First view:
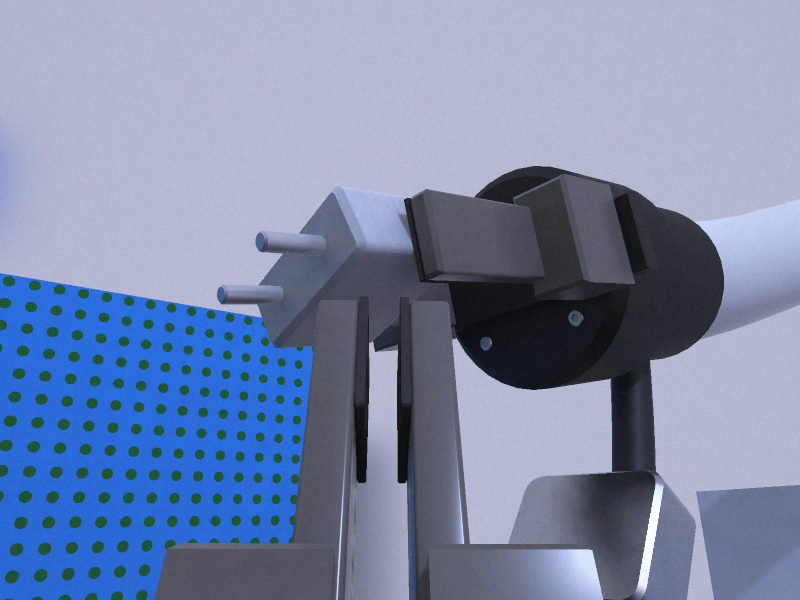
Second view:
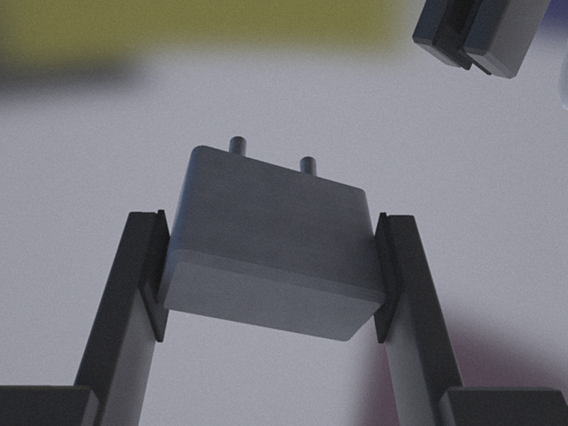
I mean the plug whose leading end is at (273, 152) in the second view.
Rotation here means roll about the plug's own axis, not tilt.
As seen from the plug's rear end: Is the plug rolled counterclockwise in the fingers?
No
